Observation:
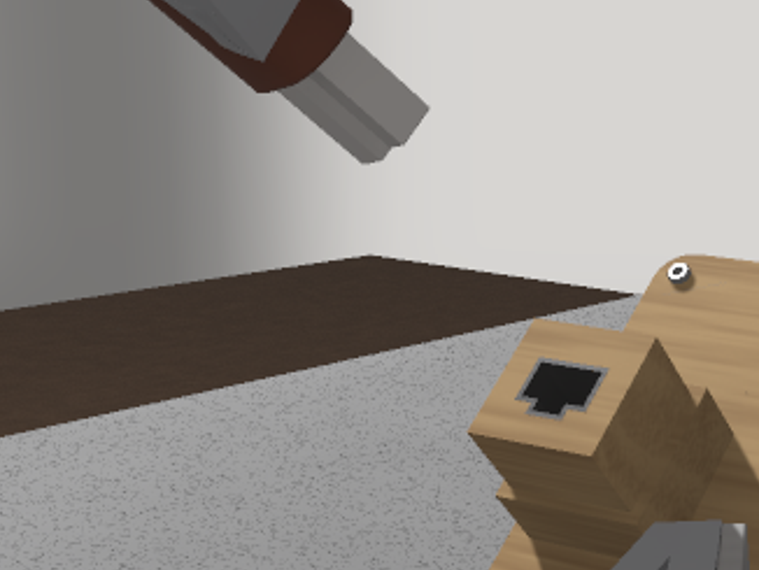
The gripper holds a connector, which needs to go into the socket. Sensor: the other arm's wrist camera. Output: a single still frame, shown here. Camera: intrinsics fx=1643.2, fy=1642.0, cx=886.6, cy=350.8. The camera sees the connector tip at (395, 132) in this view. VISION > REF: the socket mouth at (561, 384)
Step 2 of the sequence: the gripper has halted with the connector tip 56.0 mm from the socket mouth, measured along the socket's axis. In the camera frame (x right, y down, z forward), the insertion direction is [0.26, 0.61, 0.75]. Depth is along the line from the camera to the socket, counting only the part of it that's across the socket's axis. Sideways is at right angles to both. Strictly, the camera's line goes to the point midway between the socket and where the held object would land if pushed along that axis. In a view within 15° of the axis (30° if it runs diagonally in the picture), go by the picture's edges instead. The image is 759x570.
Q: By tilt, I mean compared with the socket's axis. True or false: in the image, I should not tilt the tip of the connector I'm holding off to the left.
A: False
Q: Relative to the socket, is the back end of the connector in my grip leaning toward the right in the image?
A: No
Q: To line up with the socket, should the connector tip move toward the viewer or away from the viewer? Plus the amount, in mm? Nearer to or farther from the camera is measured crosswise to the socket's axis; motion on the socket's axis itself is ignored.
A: 0.6 mm away
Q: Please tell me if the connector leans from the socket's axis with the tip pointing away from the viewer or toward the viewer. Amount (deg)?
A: 17° toward
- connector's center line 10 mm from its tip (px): (337, 80)
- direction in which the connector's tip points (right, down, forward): [0.58, 0.59, 0.56]
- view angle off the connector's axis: 73°
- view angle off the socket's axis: 46°
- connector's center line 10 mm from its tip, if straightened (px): (357, 77)
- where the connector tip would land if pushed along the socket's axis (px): (567, 383)
